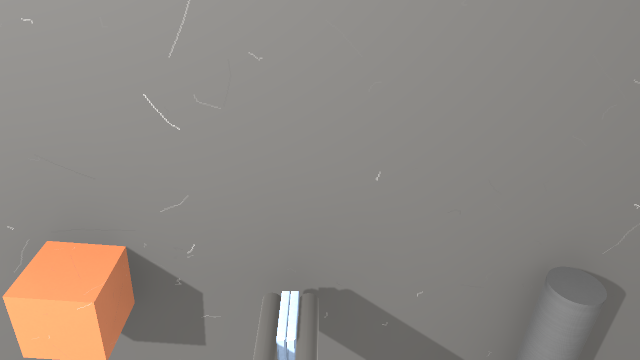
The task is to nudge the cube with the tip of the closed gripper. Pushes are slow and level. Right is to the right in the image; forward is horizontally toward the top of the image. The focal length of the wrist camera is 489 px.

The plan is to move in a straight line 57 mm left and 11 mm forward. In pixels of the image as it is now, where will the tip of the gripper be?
[95, 279]

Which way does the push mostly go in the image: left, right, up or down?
left

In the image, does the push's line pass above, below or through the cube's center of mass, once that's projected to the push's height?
Above it

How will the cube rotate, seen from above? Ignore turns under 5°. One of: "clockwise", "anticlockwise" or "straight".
anticlockwise
